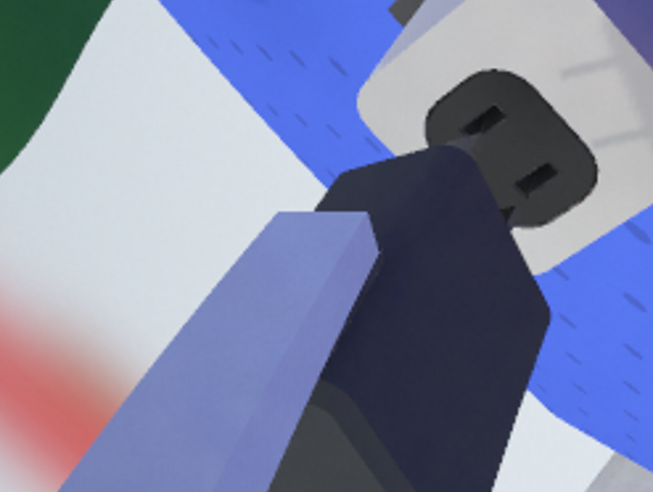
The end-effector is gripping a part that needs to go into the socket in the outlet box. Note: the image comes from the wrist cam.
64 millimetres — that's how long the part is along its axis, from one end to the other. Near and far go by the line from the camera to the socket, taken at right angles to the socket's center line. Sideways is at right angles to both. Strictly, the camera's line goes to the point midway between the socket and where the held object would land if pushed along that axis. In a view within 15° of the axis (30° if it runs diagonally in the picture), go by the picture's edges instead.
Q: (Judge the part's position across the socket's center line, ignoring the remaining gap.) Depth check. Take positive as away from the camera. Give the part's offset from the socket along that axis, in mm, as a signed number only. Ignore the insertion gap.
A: -5
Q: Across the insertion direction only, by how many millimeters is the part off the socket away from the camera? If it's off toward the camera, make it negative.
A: -5 mm
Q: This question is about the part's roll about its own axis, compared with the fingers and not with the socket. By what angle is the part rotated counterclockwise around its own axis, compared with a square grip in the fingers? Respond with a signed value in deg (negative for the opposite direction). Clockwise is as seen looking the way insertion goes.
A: 14
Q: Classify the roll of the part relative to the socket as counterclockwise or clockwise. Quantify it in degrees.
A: clockwise, 19°
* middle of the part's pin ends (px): (482, 177)
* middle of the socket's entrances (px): (510, 152)
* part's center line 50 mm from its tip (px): (362, 415)
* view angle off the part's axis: 37°
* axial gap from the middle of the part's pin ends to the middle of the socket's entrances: 16 mm
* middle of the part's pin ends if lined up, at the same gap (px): (486, 207)
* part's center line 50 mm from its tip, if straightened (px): (378, 419)
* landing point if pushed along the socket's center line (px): (507, 123)
